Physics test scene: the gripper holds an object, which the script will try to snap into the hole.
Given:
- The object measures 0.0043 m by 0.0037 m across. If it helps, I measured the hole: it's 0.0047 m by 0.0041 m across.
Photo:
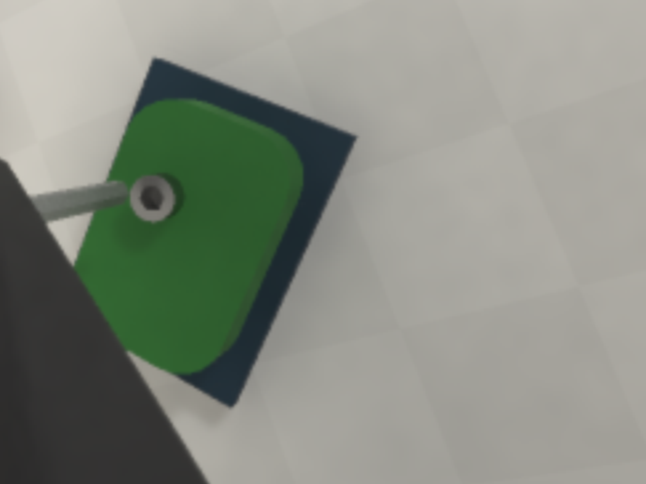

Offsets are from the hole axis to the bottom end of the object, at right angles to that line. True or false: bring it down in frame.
True

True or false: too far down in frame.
False

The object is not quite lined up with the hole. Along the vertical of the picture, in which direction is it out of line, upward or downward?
Upward

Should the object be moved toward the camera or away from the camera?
toward the camera

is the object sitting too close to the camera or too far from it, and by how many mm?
too far from the camera, 2.8 mm

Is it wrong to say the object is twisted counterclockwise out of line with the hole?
Yes
